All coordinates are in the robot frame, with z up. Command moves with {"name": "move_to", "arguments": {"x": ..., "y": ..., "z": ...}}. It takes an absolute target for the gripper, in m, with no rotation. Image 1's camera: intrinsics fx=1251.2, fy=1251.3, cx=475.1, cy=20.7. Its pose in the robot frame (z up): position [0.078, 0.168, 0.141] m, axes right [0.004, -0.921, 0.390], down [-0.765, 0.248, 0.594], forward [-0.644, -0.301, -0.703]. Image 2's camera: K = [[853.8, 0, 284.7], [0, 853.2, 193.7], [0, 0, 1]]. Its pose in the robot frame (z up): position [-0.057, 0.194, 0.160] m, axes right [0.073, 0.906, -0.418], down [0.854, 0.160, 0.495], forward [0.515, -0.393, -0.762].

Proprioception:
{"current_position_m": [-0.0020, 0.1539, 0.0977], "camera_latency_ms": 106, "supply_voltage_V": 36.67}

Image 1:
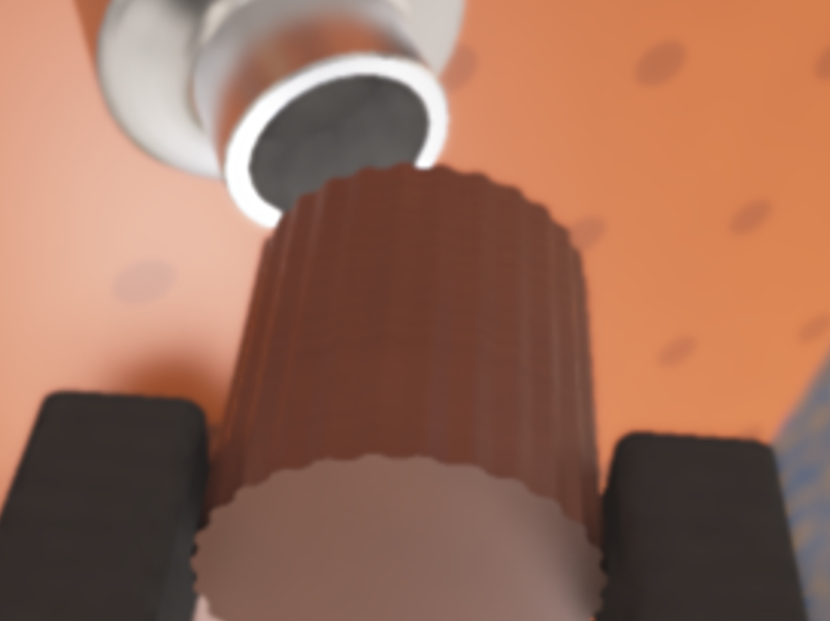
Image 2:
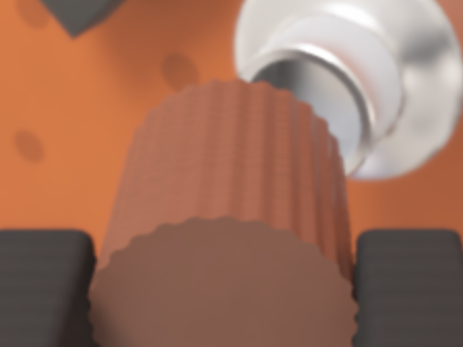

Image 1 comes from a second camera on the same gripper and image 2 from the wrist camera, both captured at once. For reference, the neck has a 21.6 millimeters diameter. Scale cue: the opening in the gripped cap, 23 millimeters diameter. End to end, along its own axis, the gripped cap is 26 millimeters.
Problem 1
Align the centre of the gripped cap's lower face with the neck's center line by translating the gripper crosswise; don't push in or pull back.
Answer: {"name": "move_to", "arguments": {"x": -0.0017, "y": 0.1552, "z": 0.0977}}
